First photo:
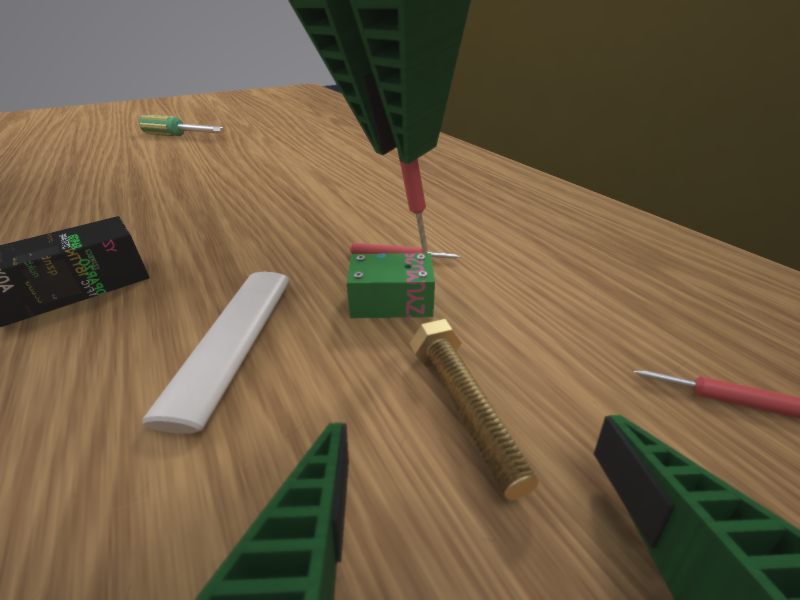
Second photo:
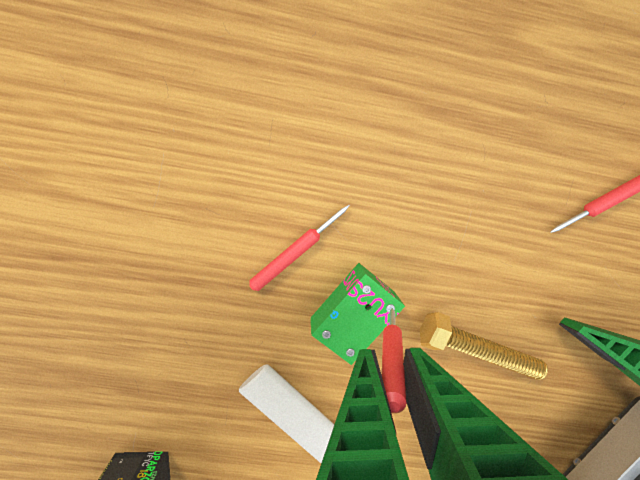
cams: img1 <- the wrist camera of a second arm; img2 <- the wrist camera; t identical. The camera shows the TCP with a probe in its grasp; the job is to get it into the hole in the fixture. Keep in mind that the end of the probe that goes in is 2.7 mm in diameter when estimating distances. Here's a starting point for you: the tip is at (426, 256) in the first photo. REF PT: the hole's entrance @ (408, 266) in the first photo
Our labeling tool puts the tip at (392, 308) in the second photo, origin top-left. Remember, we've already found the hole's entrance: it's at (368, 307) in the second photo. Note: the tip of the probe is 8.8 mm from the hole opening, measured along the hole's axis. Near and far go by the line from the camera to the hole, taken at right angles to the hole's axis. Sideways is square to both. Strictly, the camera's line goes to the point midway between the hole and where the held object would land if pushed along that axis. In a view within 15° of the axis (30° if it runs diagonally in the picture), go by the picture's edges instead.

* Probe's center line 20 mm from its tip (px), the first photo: (419, 216)
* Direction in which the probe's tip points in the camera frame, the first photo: [0.20, 0.87, 0.45]
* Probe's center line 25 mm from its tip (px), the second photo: (392, 334)
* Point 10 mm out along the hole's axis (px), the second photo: (372, 315)
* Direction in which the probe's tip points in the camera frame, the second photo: [0.19, -0.25, 0.95]
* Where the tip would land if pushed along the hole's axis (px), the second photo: (387, 301)
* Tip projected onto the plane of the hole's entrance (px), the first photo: (425, 272)
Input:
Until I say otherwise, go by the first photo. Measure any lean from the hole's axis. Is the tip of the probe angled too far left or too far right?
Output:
Too far right
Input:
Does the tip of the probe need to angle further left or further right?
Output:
Further left
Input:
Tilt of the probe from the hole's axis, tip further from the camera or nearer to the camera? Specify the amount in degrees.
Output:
Nearer, 8°
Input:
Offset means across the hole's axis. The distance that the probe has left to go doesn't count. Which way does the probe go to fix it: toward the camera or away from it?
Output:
Away from the camera, 5.1 mm.
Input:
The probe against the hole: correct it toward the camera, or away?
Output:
away
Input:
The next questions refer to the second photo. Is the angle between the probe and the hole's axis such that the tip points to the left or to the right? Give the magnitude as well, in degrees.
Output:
Right, 13°
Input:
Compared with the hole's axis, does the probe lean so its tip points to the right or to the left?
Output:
Right
